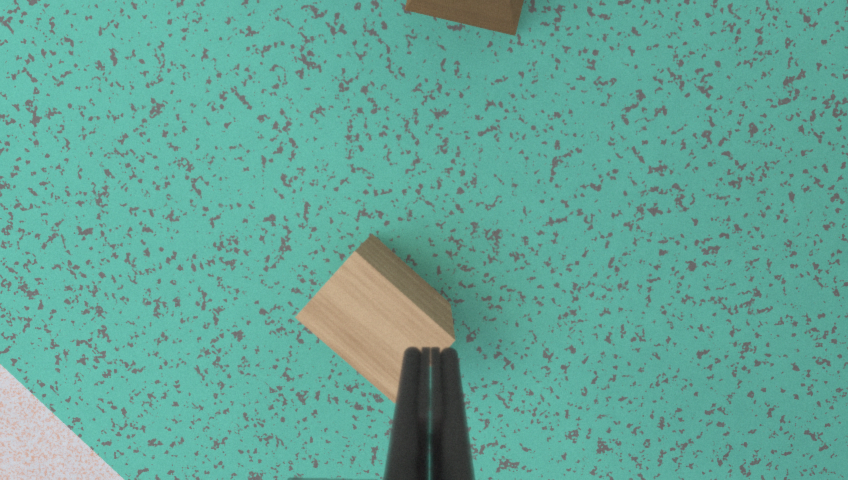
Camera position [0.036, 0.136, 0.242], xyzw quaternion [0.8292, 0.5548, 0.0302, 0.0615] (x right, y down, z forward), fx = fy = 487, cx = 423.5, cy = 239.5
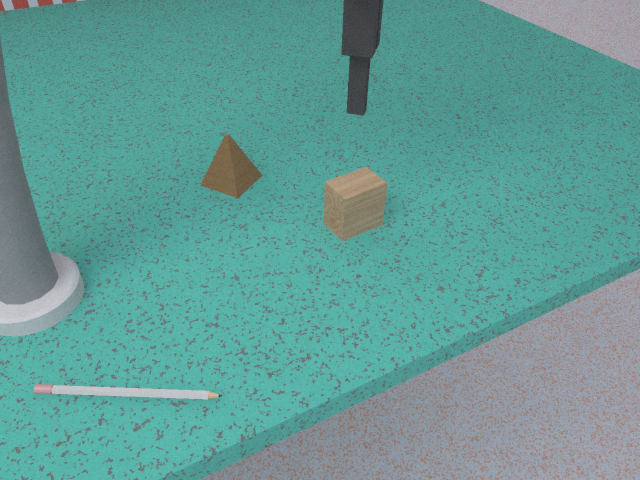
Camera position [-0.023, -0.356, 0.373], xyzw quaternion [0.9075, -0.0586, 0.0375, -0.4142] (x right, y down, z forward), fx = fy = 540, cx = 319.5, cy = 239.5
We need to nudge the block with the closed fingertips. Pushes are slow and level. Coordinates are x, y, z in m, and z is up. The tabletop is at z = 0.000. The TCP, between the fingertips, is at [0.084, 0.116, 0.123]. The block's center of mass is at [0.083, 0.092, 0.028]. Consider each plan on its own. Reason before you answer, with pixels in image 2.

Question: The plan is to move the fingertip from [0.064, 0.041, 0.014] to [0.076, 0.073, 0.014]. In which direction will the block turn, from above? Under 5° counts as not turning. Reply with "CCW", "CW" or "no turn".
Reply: Center of mass: [354, 203]
Path: [343, 246] to [350, 225]
The line of the push goes through the center of mass.
The fingertip meets that side 47° from head-on, so it slides along it, and the force ends up left of the center of mass.
That turns it clockwise.
Answer: CW

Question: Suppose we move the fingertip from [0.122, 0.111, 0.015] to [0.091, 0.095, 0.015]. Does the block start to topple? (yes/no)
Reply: Center of mass: [354, 203]
Path: [384, 200] to [359, 211]
The push is 0.015 m up, and the edge of the base is 0.027 m past the center of mass.
Tipping takes table friction over about 1.8, and most tables have less.
Answer: no

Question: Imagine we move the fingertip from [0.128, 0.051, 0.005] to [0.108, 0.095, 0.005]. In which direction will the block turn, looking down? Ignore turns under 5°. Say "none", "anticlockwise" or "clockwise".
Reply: Center of mass: [354, 203]
Path: [402, 242] to [374, 217]
Looking along the push, its line passes 0.023 m right of the center of mass.
Pushing on the right turns it counterclockwise.
Answer: anticlockwise

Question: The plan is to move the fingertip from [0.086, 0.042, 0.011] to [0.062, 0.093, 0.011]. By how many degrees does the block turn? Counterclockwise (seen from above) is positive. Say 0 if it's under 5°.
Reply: Center of mass: [354, 203]
Path: [364, 246] to [333, 217]
Looking along the push, its line passes 0.019 m left of the center of mass.
Pushing on the left turns it clockwise.
Answer: -61

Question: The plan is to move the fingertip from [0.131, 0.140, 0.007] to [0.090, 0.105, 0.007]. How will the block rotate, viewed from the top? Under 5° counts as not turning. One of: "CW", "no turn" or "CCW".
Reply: Center of mass: [354, 203]
Path: [385, 190] to [356, 211]
Looking along the push, its line passes 0.006 m right of the center of mass.
Pushing on the right turns it counterclockwise.
Answer: CCW
